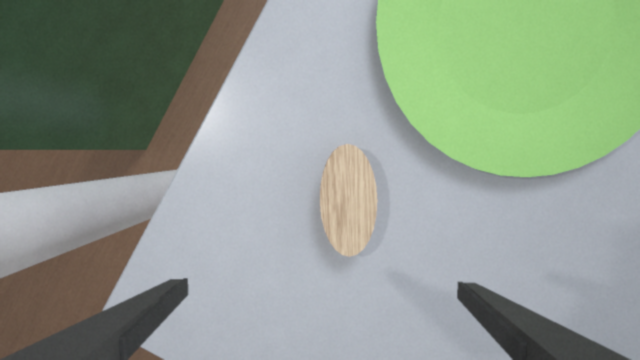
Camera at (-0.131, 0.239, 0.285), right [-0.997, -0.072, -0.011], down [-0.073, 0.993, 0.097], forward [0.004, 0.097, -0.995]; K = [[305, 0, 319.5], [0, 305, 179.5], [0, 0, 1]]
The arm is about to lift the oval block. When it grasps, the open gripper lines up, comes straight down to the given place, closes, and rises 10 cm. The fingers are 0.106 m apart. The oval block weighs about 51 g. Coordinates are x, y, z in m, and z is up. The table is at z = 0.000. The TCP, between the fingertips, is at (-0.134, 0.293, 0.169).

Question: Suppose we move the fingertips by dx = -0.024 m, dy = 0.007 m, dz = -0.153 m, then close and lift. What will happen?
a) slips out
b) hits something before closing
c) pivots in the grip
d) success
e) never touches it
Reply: d

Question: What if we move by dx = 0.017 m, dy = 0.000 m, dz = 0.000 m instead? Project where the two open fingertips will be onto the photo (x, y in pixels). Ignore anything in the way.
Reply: (145, 282) and (412, 286)
